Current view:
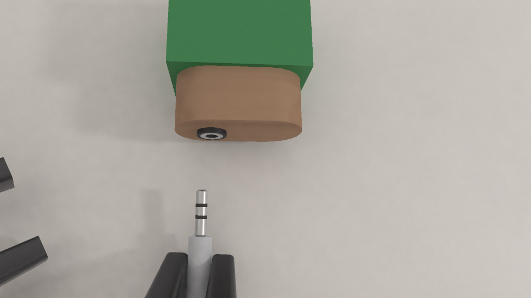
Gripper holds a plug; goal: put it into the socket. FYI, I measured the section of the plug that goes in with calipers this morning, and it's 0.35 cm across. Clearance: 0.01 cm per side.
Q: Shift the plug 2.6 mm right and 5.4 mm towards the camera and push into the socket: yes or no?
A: No. Swing the plug's rear end 7 degrees towards the camera, pivoting on its leading end. Then make that move, and slide it straight in.
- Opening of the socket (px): [211, 136]
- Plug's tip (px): [202, 189]
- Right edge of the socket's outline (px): [217, 136]
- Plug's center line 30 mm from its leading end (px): [198, 291]
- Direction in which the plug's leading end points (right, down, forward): [0.02, -0.99, 0.14]
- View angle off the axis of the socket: 74 degrees
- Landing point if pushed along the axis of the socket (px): [203, 140]
